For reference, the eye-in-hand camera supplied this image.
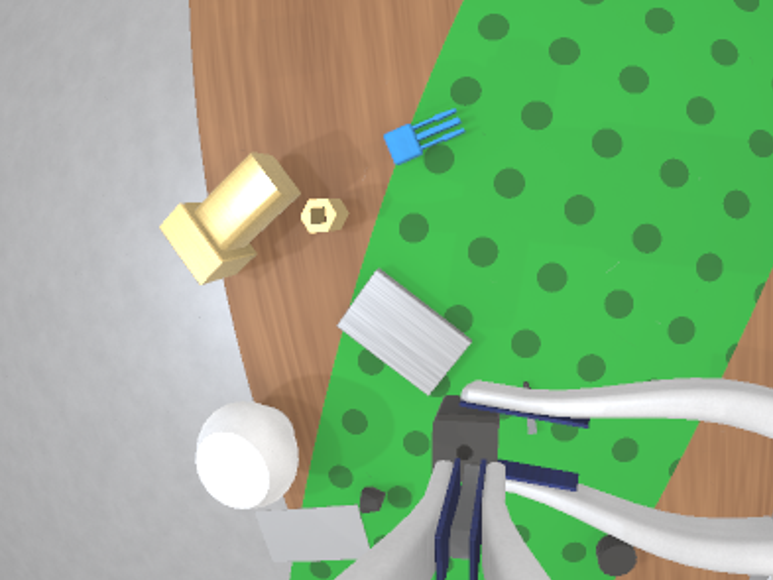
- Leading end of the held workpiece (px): [474, 469]
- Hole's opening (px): [464, 452]
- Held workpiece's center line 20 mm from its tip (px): [468, 506]
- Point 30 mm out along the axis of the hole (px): [453, 506]
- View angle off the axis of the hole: 22°
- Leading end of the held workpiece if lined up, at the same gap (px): [462, 464]
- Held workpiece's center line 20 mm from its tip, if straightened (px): [469, 507]
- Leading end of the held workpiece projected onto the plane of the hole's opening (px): [476, 457]

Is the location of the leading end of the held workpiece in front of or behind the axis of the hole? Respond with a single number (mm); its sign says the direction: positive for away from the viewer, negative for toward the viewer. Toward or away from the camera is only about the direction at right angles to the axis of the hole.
0.8

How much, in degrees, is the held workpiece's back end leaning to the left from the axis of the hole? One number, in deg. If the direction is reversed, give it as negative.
1
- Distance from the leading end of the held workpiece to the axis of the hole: 3.2 mm
